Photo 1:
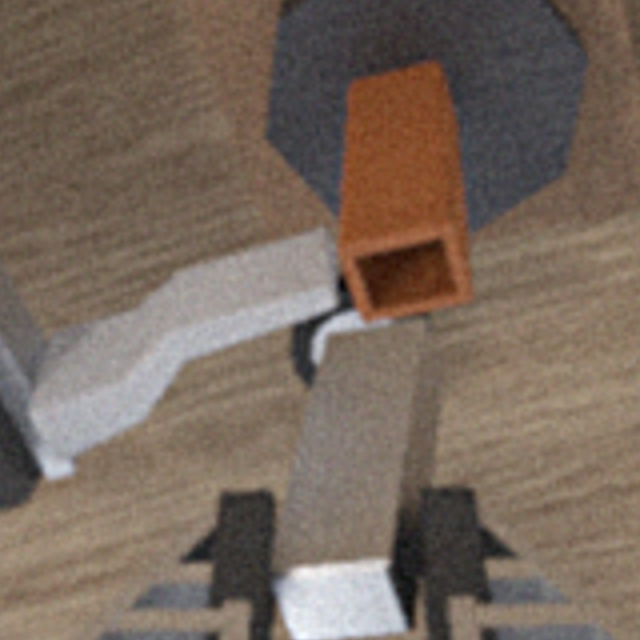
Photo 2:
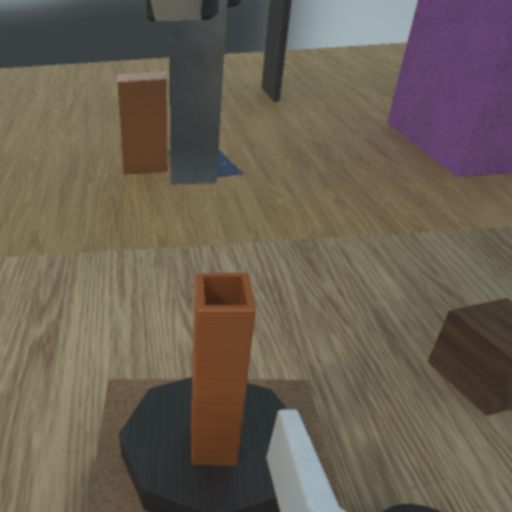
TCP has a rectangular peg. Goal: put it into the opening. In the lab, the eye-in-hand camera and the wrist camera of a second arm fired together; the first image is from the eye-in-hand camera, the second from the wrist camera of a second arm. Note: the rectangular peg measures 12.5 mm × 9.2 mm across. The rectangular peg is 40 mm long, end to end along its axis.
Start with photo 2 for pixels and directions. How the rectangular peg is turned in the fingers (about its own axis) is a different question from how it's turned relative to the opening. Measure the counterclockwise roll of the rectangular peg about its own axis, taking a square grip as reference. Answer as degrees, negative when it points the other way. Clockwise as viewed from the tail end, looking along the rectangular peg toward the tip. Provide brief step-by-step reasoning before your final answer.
Across its tip, its midline runs from (173, 171) to (211, 170)
Square in the fingers, that would run from (174, 169) to (211, 173)
So it's rolled about 16° counterclockwise
=> 16
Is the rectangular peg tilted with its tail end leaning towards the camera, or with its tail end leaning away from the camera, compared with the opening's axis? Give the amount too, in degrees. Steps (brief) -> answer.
Tip at (192, 171)
20 mm back along its center line: (194, 64)
If it were straight, that would be at (195, 60)
The difference has a component of 2.8 px towards the camera
At about 1.22 px/mm, that's 2.8 / 1.22 = 2.3 mm
Its tail end leans asin(2.3 / 20) = 7° that way, so its tip points away from the camera
=> 7° towards
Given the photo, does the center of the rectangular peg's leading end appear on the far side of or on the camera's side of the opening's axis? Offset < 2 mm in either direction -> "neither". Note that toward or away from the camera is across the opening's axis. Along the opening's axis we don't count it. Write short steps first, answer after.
Photo 2: tip at (192, 171), opening at (224, 290)
Photo 1: tip at (386, 352), opening at (406, 275)
Let g be the gap along the axis, d the offset away from photo 2's camera, and s the offset to the right in photo 2
s ≈ -8.3 mm
In photo 2 it looks 24.2 mm out along the axis: 0.85 g + 0.53 d + 0.02 s = 24.2
In photo 1 it looks -2.7 mm across the axis (right is positive): 0.98 d + 0.18 s = -2.7
Solving: g = 29.4 mm, d = -1.2 mm
=> neither
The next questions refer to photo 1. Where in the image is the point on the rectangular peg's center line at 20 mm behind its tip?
(365, 465)
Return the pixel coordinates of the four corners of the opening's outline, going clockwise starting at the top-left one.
(353, 257), (442, 237), (459, 293), (371, 312)
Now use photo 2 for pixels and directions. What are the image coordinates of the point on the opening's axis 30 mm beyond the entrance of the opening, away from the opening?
(233, 166)
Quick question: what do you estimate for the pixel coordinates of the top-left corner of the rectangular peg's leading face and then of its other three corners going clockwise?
(173, 159), (210, 157), (213, 184), (173, 185)
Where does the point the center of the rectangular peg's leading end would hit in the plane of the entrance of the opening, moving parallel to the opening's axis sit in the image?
(190, 292)
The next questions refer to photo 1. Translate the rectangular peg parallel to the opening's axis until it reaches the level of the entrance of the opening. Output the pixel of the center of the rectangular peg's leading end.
(387, 228)
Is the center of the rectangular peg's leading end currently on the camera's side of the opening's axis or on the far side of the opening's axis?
camera's side
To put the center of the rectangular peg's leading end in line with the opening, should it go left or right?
right
